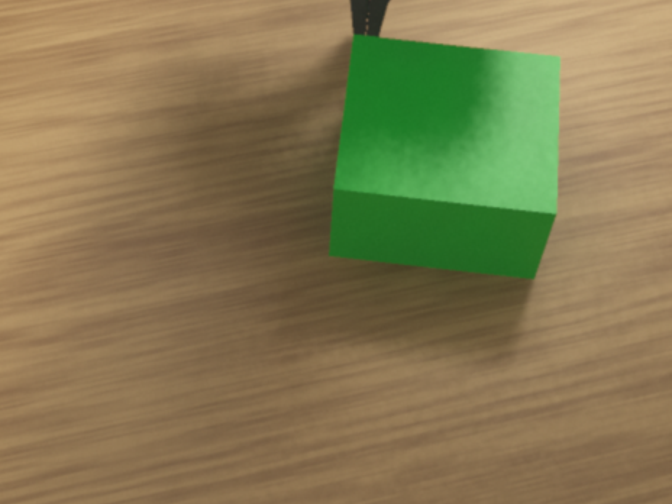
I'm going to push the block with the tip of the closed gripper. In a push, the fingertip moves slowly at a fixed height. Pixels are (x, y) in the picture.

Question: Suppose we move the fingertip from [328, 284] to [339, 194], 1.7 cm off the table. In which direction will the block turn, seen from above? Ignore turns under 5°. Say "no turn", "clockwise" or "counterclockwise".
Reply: clockwise
